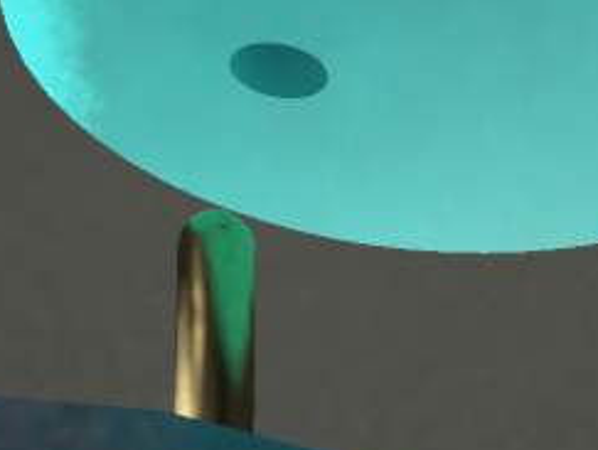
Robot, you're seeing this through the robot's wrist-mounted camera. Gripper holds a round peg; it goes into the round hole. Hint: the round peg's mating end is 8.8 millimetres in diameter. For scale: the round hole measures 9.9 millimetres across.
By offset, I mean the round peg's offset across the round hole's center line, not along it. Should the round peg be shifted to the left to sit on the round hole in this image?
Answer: No
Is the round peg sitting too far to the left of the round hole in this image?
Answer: Yes
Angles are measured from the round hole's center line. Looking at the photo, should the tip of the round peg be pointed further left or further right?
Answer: It should be pointed further right.
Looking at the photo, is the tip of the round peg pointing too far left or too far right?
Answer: It's pointing too far left.
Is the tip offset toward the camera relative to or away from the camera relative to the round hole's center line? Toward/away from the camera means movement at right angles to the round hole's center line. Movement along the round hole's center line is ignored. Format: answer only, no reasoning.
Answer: away
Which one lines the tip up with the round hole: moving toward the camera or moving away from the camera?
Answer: toward
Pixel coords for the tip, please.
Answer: (216, 213)
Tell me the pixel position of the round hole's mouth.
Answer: (278, 72)
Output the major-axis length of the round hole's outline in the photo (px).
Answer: 100 px
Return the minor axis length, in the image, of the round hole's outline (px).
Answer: 53 px
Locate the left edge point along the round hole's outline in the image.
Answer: (229, 62)
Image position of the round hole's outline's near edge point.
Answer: (283, 44)
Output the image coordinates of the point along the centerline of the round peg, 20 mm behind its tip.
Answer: (215, 387)
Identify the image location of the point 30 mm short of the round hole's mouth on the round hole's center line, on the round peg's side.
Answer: (240, 366)
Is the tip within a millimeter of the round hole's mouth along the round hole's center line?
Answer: no
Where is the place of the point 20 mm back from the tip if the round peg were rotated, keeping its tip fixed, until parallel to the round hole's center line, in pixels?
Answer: (193, 385)
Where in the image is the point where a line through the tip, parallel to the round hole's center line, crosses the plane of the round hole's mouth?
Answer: (227, 134)
